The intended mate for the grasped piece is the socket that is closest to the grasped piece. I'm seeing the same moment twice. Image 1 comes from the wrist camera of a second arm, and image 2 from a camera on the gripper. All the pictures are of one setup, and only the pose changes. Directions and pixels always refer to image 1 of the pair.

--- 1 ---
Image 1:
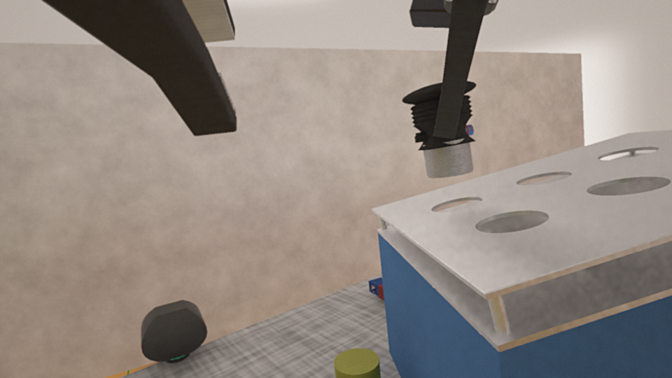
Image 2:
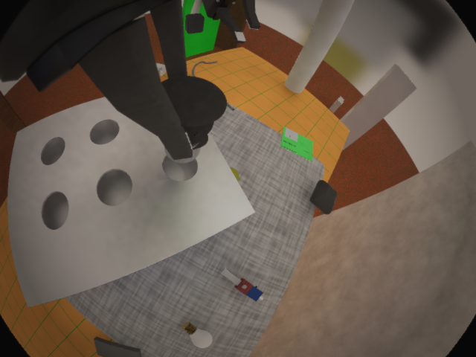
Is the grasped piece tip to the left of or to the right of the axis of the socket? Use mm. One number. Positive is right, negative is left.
0.8

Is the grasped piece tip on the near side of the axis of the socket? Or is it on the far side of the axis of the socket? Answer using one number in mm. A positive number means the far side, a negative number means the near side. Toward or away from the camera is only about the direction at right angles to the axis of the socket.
-2.7

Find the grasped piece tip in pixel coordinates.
(450, 174)

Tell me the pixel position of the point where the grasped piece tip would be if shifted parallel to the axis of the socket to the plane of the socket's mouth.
(457, 205)

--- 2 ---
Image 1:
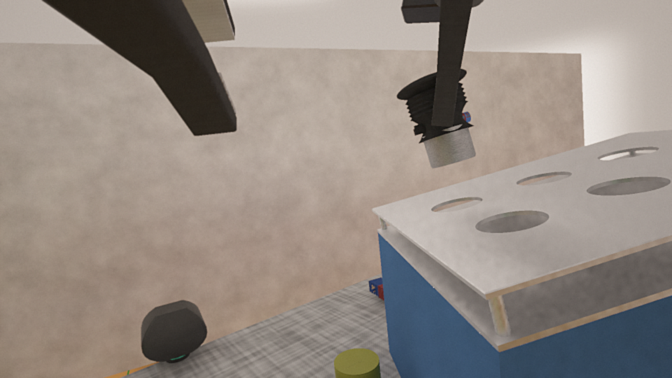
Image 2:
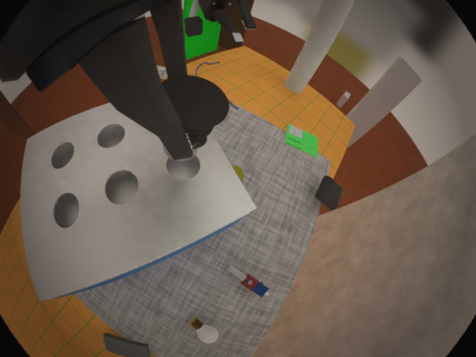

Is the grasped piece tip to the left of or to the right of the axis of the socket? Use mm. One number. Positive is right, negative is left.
4.7

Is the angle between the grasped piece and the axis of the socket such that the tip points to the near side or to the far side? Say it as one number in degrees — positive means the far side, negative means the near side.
-4

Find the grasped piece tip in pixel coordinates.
(453, 162)

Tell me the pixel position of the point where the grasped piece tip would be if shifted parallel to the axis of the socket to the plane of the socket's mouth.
(463, 202)

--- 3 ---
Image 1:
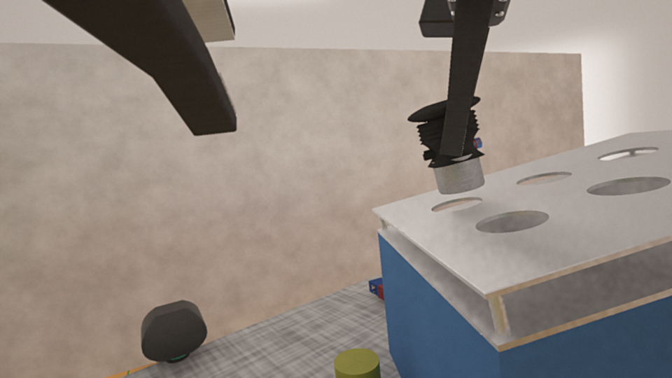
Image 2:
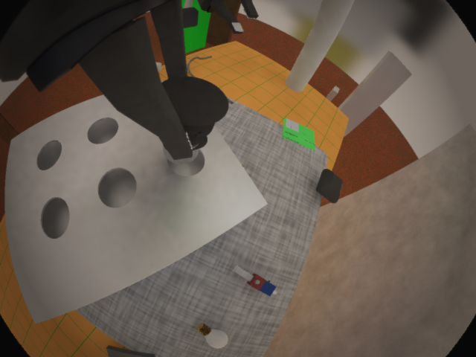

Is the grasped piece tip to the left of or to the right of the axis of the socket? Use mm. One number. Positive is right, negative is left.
5.9

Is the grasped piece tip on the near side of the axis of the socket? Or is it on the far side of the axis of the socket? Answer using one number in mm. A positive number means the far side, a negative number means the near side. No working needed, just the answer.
-2.5

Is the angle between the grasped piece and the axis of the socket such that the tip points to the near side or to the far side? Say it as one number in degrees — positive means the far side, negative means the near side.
0

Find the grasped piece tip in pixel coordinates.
(461, 188)

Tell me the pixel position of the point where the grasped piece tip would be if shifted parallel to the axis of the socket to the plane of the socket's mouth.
(465, 203)

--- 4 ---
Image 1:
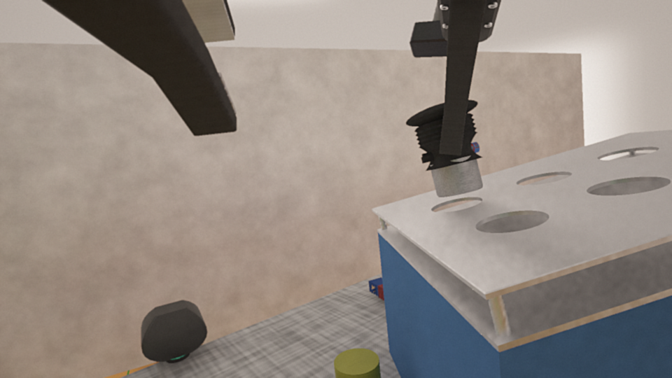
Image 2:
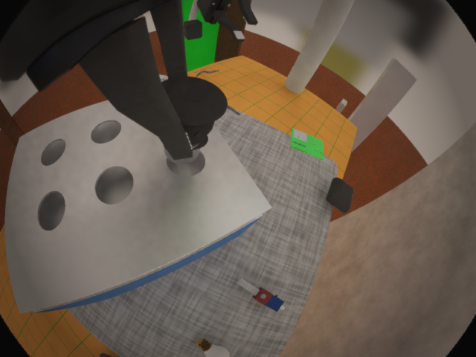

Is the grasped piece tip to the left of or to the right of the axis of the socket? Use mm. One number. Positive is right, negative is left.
4.2

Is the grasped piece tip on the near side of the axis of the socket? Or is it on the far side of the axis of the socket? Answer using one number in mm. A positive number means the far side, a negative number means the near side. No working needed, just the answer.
-4.0

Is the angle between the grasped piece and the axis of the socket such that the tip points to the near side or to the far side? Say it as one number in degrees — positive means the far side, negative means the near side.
-6

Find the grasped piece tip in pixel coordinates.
(460, 192)

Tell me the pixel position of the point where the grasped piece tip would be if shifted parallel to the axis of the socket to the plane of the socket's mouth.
(463, 204)
